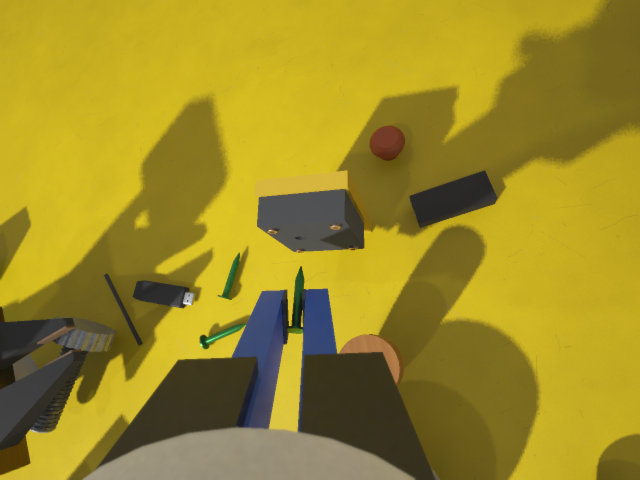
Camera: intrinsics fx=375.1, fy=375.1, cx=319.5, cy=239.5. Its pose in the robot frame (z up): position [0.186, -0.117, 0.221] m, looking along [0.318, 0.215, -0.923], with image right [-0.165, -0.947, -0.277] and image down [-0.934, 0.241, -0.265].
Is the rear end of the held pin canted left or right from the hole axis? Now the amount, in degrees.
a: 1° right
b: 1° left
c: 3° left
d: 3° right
c

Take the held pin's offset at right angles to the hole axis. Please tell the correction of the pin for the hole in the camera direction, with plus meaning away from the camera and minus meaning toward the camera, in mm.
+9 mm

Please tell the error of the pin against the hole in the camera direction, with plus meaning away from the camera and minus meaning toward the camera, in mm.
-9 mm

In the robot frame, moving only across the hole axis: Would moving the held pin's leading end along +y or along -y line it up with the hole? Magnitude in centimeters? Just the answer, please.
0.4 cm +y

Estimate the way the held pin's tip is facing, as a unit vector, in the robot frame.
[0.96, -0.16, -0.21]

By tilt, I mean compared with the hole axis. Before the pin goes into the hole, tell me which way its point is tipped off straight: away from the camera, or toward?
Away

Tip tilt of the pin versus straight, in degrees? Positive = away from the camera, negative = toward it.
+12°

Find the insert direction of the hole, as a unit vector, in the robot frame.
[0.98, -0.19, 0.00]

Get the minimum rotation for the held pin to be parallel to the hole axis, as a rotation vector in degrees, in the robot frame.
[-2, -12, -2]

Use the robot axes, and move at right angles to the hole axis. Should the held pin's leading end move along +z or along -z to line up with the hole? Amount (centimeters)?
0.9 cm -z

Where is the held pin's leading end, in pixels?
(301, 266)

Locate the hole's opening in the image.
(300, 238)

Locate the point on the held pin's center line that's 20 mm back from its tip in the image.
(297, 306)

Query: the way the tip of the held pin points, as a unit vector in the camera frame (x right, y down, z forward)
[0.05, -0.88, 0.47]

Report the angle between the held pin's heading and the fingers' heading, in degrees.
53

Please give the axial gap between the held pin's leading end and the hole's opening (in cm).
1.7

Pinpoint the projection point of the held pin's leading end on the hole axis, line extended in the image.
(299, 270)

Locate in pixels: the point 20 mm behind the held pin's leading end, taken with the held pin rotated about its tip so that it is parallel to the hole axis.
(299, 308)

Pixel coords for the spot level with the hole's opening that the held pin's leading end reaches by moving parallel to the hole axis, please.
(302, 233)
